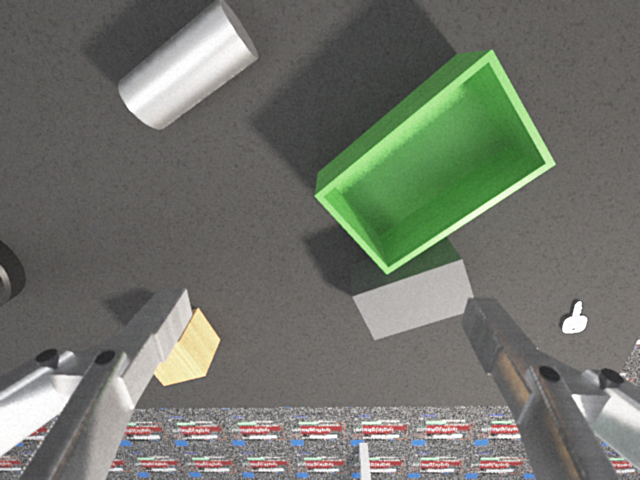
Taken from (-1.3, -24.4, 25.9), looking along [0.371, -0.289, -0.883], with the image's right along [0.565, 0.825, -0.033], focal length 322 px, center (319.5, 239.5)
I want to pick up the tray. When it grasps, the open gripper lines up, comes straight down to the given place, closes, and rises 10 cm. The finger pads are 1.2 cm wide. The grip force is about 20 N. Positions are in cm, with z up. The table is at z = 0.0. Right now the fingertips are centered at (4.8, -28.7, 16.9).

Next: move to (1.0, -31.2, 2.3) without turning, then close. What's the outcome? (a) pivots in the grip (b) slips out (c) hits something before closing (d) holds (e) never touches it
c
